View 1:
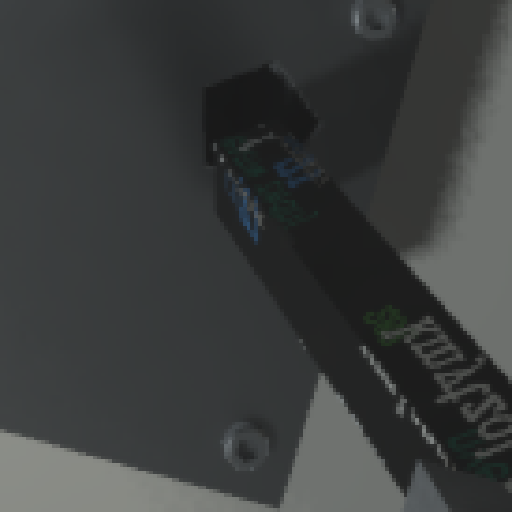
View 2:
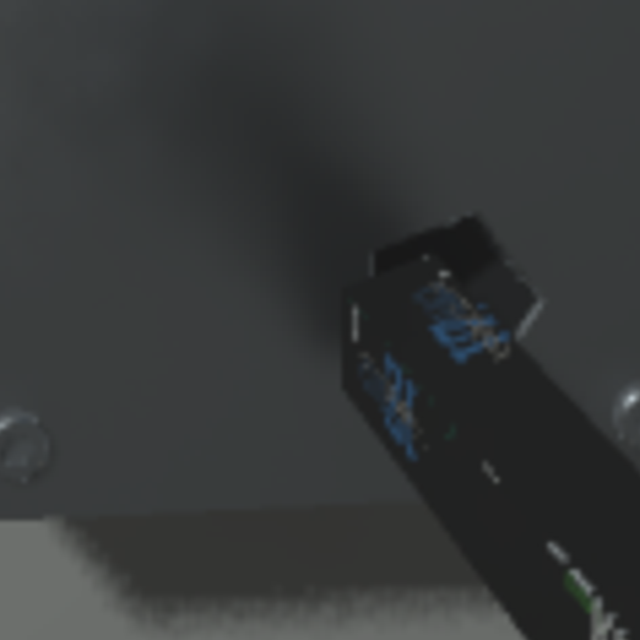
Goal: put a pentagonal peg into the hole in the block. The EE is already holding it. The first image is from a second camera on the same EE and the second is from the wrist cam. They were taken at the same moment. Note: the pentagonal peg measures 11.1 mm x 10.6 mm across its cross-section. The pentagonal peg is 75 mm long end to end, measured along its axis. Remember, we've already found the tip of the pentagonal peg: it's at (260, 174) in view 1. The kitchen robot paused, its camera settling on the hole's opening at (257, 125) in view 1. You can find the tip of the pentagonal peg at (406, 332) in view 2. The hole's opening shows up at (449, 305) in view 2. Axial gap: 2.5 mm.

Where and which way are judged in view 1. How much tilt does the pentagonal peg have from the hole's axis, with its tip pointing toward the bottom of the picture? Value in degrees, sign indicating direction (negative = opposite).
+1.8
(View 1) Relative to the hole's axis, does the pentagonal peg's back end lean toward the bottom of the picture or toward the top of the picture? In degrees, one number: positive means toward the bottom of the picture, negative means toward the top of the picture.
-1.8
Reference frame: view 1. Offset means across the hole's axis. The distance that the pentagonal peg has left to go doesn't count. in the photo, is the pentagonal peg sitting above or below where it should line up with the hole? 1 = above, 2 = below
2
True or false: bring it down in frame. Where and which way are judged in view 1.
False
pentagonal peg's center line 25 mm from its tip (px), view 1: (344, 282)
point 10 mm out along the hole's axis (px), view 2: (498, 365)
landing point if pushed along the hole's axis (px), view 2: (395, 318)
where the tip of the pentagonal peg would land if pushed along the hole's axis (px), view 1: (253, 164)
